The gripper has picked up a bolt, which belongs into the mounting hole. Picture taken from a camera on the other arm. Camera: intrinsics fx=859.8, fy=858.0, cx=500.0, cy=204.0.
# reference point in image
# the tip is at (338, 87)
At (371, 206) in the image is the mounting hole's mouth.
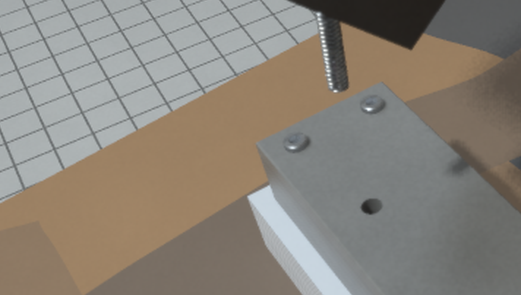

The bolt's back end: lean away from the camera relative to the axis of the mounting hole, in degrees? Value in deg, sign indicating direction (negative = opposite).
5
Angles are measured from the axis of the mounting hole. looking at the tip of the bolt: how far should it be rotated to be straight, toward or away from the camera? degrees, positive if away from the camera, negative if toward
+5°
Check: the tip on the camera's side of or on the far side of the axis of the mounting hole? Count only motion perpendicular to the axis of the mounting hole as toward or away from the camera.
camera's side
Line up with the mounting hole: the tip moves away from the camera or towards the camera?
away
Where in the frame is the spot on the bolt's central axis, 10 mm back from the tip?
(328, 21)
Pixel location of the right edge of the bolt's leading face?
(349, 85)
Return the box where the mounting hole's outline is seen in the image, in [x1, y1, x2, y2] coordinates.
[361, 198, 382, 214]
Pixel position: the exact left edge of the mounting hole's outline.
(361, 208)
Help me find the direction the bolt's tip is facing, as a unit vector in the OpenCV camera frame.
[0.00, 0.74, 0.67]
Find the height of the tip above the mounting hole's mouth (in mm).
31.3
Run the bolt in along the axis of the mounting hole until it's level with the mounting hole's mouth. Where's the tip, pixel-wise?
(373, 235)
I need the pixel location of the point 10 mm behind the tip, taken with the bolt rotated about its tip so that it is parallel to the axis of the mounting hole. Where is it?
(324, 26)
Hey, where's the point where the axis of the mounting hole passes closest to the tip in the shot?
(338, 57)
